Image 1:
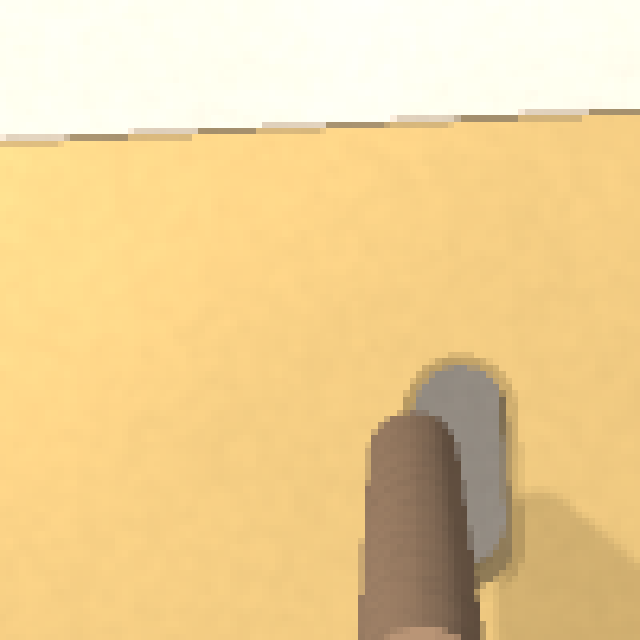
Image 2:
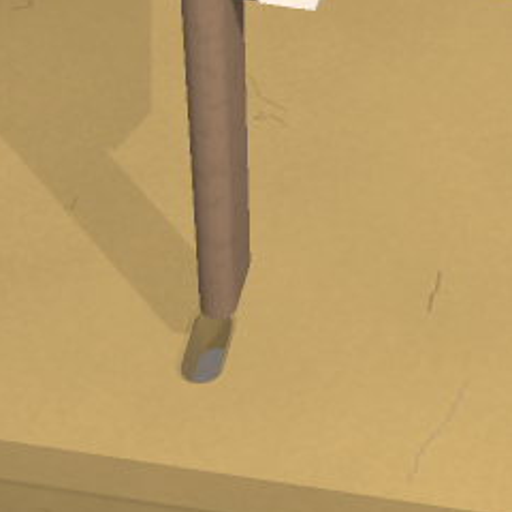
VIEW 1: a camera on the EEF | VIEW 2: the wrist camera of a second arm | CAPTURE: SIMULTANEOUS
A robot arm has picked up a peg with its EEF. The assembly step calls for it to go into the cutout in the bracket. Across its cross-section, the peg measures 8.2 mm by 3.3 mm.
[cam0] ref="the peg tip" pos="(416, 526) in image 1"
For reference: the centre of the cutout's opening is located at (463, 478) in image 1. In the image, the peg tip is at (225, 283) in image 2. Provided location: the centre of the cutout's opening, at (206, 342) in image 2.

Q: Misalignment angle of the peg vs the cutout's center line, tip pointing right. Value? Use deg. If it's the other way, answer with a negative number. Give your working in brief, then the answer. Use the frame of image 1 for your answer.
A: Tip at (416, 526)
20 mm back along its center line: (419, 622)
If it were straight, that would be at (436, 621)
The difference has a component of 16.8 px left
At about 32.71 px/mm, that's 16.8 / 32.71 = 0.5 mm
Its rear end leans asin(0.5 / 20) = 1° that way, so its tip points right
=> 1

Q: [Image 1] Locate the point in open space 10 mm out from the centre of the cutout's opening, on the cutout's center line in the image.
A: (476, 516)

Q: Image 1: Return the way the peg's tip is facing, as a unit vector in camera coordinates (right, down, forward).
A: [0.02, 0.05, 1.00]

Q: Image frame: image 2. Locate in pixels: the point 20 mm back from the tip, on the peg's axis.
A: (218, 121)

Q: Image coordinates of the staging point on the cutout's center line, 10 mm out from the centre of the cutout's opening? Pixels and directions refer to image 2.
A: (199, 271)

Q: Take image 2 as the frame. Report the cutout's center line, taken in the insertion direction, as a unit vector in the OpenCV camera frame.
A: [-0.01, 0.67, 0.74]

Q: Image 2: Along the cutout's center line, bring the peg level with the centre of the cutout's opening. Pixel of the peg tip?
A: (230, 341)

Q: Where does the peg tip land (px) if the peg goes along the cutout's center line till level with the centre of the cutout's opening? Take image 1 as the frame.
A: (409, 494)
